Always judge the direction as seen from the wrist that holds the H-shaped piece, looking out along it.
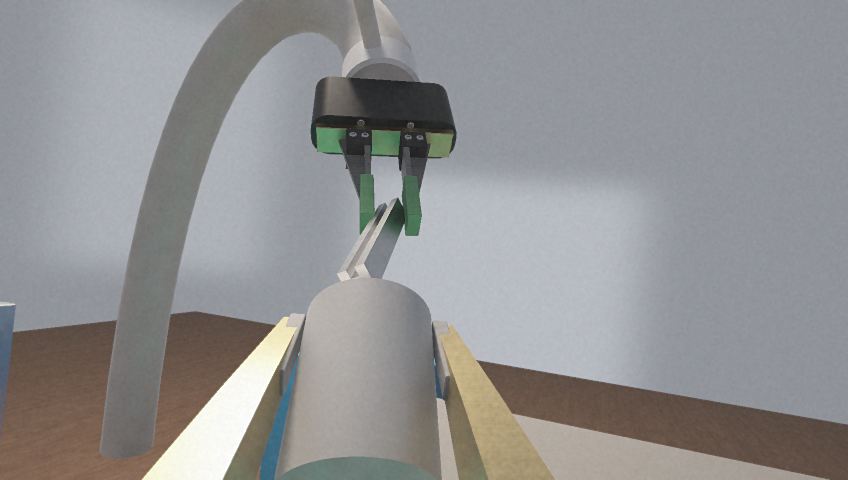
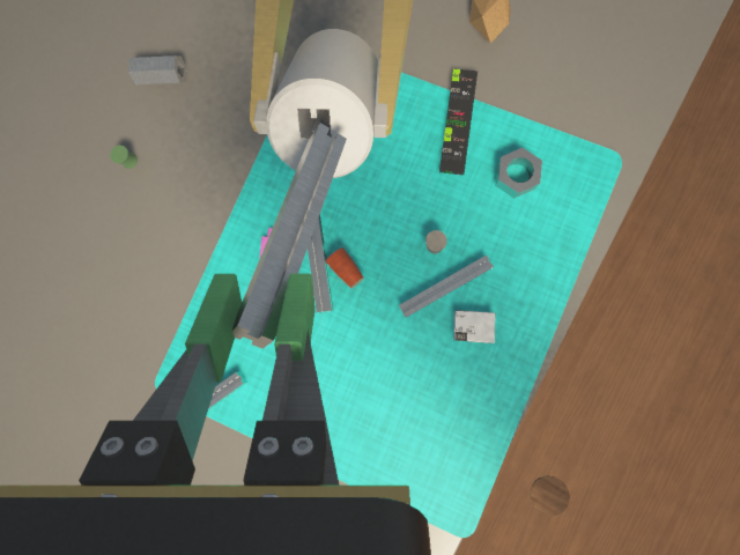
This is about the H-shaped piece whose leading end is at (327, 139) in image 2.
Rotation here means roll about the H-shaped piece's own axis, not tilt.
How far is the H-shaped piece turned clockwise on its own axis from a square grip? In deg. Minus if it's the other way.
29
